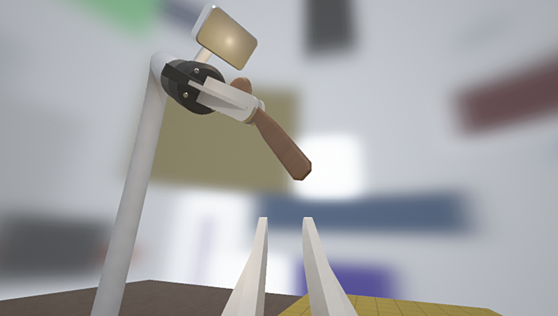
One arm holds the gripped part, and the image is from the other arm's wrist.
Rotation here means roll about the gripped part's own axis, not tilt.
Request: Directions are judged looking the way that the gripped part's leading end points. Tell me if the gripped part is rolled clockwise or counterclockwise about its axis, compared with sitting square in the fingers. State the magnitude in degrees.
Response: 4° counterclockwise

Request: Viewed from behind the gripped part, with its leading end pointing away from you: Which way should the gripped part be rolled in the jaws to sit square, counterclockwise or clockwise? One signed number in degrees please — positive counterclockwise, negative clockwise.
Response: -4
